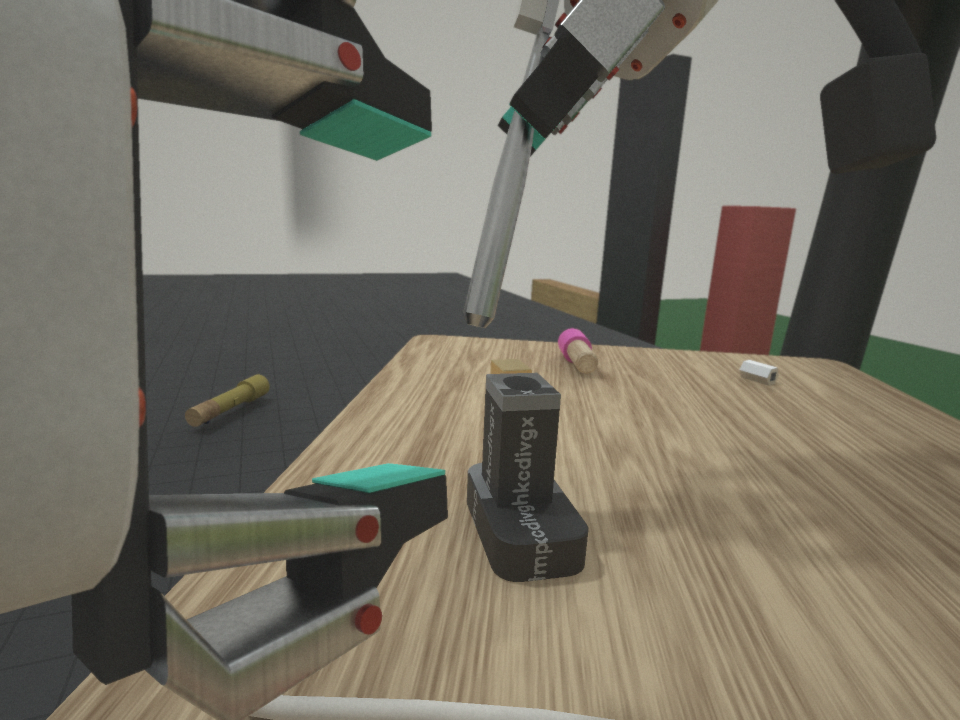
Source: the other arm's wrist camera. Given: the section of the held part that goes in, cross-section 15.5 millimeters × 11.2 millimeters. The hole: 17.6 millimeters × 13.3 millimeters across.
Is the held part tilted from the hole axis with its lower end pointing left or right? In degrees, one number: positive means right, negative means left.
-10
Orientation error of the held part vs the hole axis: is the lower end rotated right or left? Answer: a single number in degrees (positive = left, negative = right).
10
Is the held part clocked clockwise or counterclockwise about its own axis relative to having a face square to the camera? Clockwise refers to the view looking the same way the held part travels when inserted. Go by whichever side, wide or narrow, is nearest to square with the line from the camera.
Counterclockwise
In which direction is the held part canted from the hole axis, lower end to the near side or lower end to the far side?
Near side
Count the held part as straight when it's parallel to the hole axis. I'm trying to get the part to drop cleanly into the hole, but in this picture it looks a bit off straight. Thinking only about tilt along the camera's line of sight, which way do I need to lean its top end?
Toward the camera
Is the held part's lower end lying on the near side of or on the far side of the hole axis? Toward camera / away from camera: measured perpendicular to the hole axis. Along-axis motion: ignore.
Far side
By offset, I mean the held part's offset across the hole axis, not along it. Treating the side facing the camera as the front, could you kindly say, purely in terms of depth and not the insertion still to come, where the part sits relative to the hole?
Behind it
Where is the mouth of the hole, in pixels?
(521, 383)
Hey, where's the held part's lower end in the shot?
(476, 325)
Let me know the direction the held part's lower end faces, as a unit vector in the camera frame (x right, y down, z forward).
[-0.23, 0.97, 0.04]
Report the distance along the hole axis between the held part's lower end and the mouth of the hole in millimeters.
20.0 mm
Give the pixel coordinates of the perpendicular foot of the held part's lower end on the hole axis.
(525, 330)
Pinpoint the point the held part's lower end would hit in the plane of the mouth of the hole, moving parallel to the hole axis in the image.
(474, 377)
